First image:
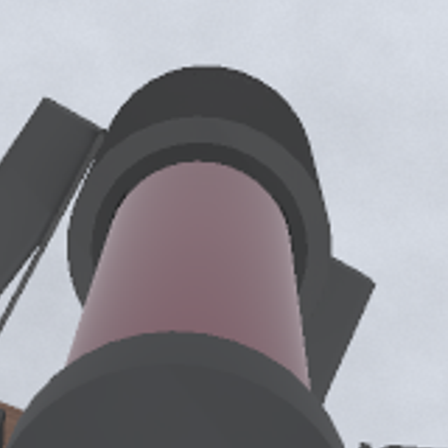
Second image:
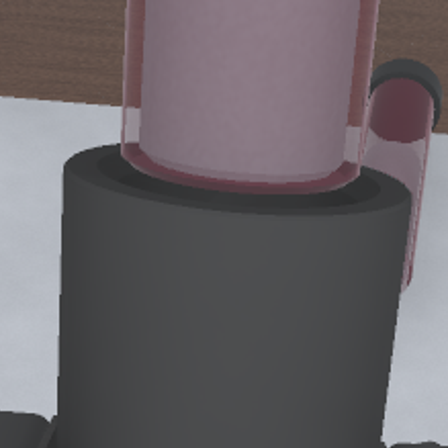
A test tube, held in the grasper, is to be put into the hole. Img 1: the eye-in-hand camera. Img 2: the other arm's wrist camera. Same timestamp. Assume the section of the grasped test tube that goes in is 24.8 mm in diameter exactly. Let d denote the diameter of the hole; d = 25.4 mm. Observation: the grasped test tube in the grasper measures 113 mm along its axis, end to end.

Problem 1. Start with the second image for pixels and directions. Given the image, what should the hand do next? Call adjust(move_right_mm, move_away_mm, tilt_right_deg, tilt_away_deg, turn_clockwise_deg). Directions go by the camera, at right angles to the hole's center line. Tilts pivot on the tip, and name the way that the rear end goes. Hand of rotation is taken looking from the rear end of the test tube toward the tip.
adjust(0.0, 0.0, 0, 0, 0)
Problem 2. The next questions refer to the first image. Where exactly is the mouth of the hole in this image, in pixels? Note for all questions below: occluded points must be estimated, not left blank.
(199, 251)
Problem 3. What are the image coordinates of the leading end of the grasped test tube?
(199, 251)
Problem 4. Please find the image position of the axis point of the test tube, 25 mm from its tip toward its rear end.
(195, 293)
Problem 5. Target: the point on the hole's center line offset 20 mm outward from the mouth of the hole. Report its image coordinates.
(196, 283)
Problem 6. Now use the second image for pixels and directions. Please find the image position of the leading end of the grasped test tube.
(240, 170)
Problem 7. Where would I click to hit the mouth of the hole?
(239, 174)
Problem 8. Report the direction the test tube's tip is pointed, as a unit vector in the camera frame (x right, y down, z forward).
[-0.09, 0.91, 0.41]
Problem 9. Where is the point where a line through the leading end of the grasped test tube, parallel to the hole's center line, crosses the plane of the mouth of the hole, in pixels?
(239, 174)
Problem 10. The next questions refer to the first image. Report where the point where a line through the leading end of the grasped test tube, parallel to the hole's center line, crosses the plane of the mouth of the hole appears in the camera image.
(199, 251)
